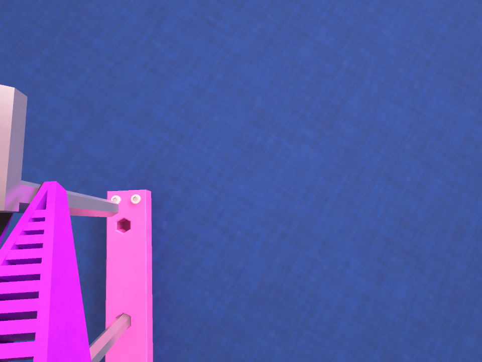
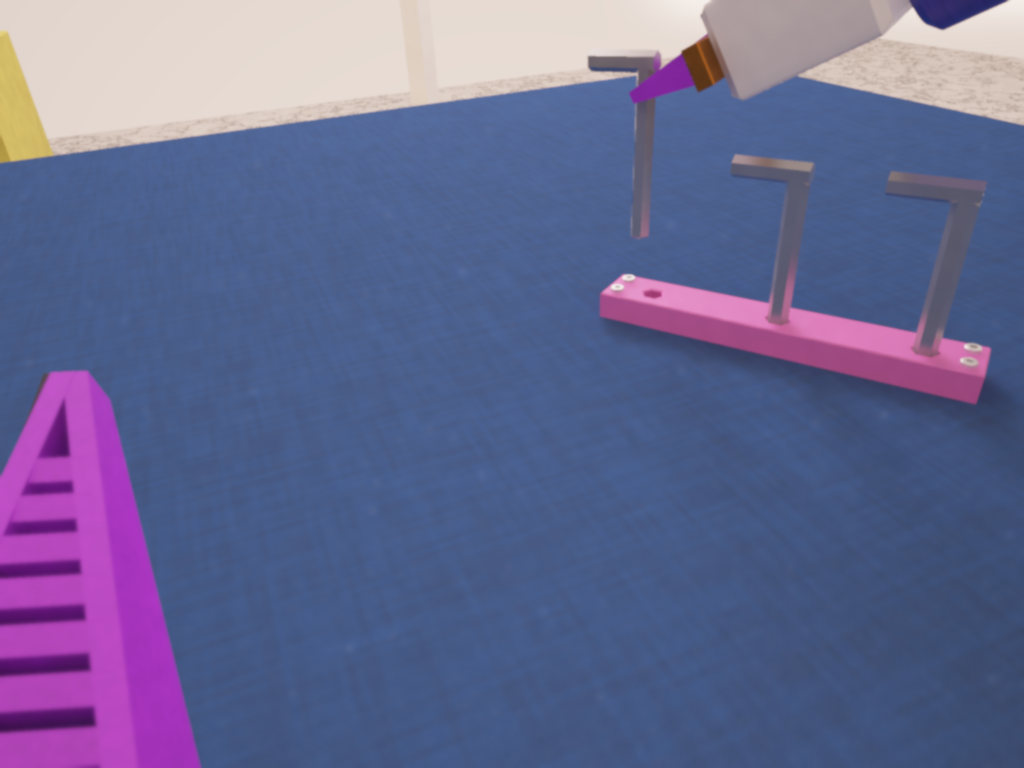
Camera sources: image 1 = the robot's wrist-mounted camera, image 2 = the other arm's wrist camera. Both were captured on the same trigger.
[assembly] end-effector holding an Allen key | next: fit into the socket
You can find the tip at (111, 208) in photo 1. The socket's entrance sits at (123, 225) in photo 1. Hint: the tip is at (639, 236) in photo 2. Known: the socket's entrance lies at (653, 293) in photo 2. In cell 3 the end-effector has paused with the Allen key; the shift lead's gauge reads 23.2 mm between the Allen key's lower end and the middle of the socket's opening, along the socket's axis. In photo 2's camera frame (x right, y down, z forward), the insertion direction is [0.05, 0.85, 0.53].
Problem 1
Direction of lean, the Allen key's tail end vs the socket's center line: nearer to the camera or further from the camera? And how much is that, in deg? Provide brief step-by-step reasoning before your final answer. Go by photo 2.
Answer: If it were straight, the Allen key would be seen about 69° from end-on
It's seen about 73° from end-on
Its tail end leans 73 - 69 = 4° further from the camera, so its tip points nearer to the camera
Answer: further, 4°
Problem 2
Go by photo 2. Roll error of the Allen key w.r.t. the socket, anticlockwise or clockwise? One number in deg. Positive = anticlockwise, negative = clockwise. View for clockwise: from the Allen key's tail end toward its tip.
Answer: 0
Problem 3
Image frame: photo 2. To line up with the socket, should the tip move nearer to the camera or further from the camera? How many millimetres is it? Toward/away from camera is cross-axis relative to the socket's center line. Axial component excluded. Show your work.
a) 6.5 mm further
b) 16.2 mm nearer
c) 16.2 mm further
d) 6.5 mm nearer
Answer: Photo 2: tip at (639, 236), socket at (653, 293)
Photo 1: tip at (111, 208), socket at (123, 225)
Let g be the gap along the axis, d the offset away from photo 2's camera, and s the offset to the right in photo 2
s ≈ -6.9 mm
In photo 2 it looks 23.7 mm out along the axis: 0.9 g + 0.43 d = 23.7
In photo 1 it looks 4.8 mm out along the axis: 0.36 g - 0.88 d - 0.32 s = 4.8
Solving: g = 23.2 mm, d = 6.5 mm
Answer: d
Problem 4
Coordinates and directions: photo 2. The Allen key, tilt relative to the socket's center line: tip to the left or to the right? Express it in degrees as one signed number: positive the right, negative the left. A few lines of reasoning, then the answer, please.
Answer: Tip at (639, 236)
50 mm back along its center line: (645, 110)
If it were straight, that would be at (644, 112)
The difference has a component of 0.5 px to the right
At about 2.63 px/mm, that's 0.5 / 2.63 = 0.2 mm
Its tail end leans asin(0.2 / 50) = 0° that way
Answer: 0
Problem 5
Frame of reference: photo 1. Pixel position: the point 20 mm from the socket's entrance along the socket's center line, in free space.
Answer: (107, 227)
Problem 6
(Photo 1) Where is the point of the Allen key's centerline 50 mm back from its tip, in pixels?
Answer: (46, 200)
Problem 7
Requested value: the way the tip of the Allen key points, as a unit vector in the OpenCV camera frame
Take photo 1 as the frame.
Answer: [-0.15, 0.16, 0.98]
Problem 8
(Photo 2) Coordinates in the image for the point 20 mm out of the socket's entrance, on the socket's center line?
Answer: (655, 249)
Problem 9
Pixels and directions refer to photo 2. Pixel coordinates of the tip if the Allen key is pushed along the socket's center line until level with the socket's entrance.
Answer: (637, 286)
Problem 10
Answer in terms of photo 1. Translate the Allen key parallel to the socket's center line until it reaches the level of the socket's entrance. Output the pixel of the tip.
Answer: (129, 209)
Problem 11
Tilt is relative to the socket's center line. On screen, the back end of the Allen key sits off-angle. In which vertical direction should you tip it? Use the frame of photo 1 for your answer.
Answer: Down
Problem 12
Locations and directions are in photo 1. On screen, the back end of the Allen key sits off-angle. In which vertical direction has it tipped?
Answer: Up
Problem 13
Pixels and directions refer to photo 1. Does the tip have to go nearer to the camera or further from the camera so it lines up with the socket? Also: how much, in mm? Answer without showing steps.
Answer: further, 3.1 mm
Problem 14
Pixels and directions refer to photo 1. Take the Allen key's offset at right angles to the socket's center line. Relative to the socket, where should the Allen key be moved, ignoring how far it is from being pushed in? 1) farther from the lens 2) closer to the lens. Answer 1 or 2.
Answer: 1
